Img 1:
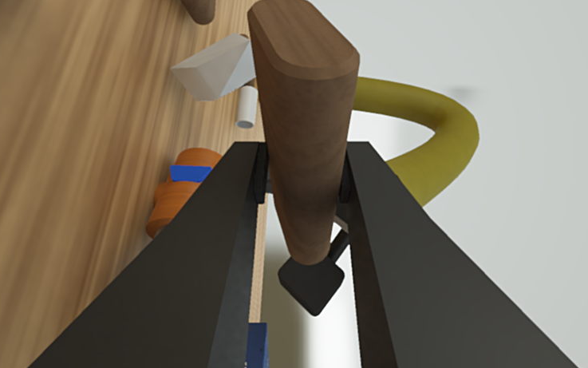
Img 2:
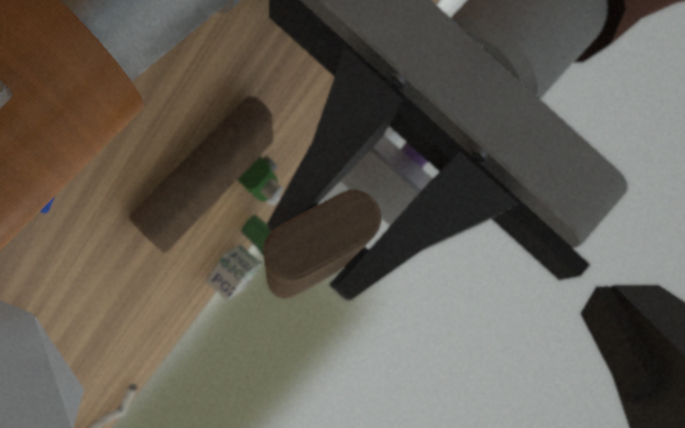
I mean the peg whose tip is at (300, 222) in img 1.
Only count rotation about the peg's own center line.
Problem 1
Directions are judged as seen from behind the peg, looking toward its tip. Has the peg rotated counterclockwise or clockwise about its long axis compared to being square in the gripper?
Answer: counterclockwise
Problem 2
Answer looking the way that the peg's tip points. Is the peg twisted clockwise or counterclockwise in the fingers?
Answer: counterclockwise
